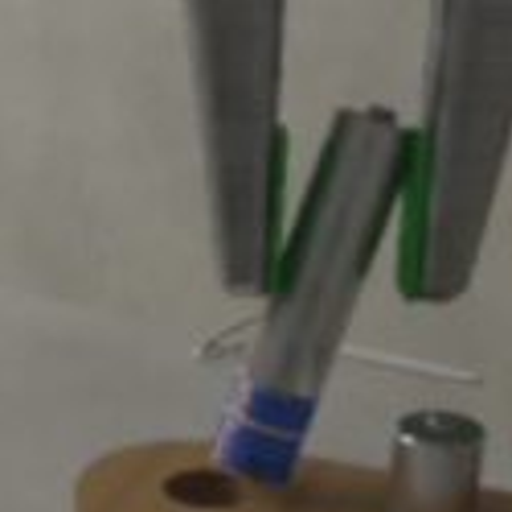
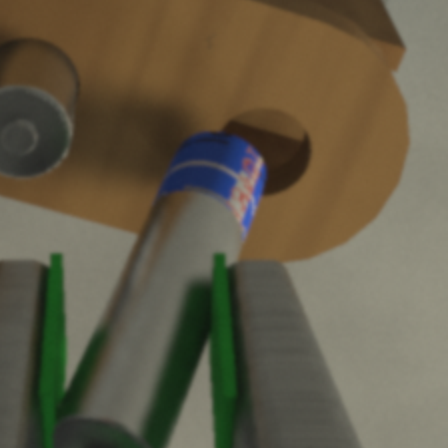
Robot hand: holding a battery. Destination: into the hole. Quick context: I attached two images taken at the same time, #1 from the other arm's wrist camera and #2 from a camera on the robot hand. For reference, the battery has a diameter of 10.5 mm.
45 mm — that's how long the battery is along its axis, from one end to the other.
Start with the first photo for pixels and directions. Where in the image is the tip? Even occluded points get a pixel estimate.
[247, 468]
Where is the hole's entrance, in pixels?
[206, 488]
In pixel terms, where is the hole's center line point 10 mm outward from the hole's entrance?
[211, 414]
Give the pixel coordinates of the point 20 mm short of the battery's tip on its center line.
[305, 315]
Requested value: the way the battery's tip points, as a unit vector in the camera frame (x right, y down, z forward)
[-0.29, 0.90, 0.32]
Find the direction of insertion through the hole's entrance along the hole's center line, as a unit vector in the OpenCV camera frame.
[0.02, 0.88, 0.48]
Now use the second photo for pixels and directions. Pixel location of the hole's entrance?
[262, 152]
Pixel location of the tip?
[220, 167]
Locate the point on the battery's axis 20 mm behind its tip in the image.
[173, 282]
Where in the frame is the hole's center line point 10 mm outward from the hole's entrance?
[270, 192]
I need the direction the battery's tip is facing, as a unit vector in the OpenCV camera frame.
[0.29, -0.59, 0.76]
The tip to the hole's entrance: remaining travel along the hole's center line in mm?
3 mm
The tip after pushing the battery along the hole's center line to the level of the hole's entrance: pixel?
[219, 157]
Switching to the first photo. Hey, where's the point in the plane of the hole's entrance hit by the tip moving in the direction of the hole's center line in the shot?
[246, 488]
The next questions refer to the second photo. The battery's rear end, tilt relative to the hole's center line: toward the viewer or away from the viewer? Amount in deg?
away, 8°
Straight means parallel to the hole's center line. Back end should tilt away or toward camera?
toward
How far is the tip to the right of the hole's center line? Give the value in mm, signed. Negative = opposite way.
-5
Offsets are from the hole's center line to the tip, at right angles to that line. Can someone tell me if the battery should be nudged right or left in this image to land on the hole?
It should be nudged right.
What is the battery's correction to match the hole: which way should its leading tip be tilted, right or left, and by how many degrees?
Left, 18 degrees
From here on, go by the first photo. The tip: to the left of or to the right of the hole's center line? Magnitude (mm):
right, 5 mm
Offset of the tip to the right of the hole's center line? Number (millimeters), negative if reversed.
+5
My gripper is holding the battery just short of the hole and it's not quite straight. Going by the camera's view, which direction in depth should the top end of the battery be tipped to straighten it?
Toward the camera
